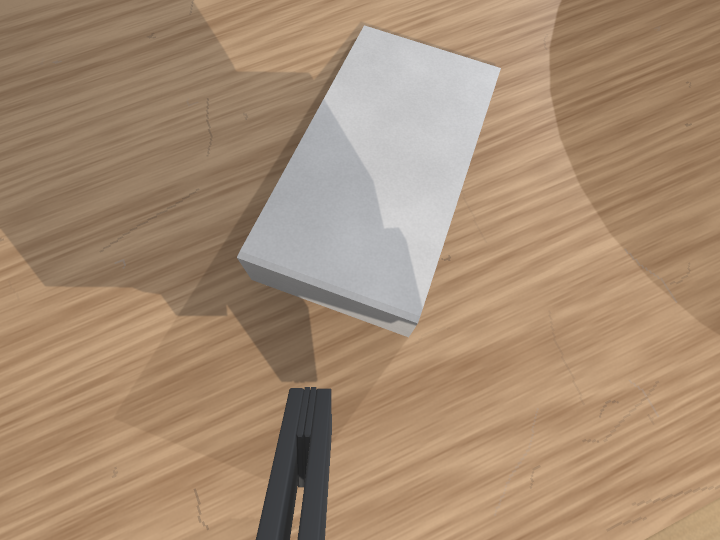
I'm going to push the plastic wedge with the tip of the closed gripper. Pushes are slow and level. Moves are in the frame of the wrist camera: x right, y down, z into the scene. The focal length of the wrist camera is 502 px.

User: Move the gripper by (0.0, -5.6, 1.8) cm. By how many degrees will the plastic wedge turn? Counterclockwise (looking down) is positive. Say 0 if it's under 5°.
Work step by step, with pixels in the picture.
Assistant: The push goes from (311, 410) to (315, 202).
In the picture, it goes mostly up.
The center of mass is at (372, 191). Projected to the push's height, it's at (373, 180).
The push's line passes left of the center of mass.
Pushing up, left of the center of mass, turns it clockwise.
Answer: -13
